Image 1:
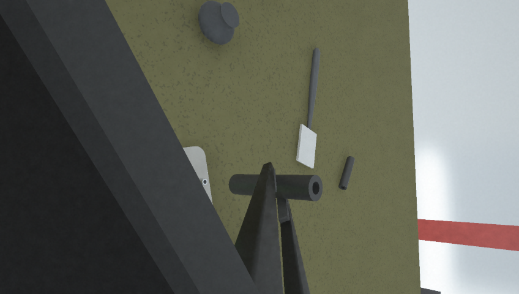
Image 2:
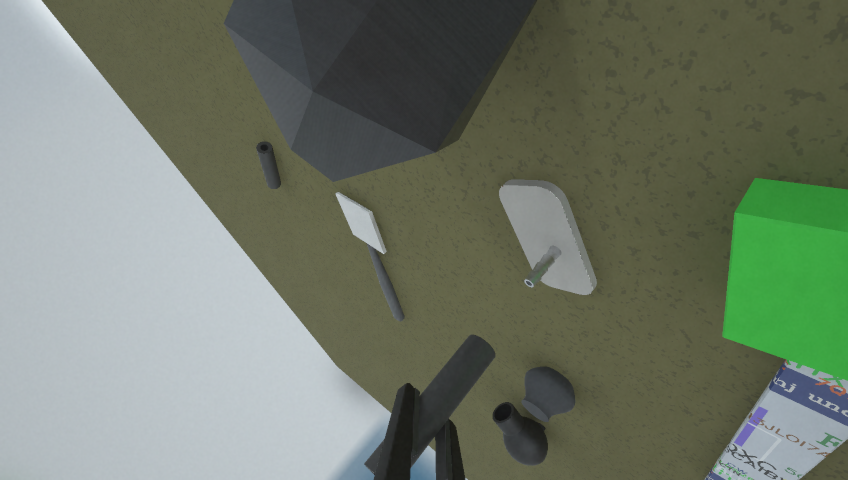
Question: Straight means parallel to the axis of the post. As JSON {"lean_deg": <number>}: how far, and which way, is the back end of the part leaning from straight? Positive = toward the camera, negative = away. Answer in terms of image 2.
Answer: {"lean_deg": 3}
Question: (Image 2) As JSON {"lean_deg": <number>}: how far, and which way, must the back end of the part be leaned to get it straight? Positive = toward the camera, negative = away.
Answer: {"lean_deg": -3}
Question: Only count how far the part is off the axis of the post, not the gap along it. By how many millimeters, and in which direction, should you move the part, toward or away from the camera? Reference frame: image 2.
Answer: 2 mm away from the camera
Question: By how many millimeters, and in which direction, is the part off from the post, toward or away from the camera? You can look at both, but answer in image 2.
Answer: 2 mm toward the camera
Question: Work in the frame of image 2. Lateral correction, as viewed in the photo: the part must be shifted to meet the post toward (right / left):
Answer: Left
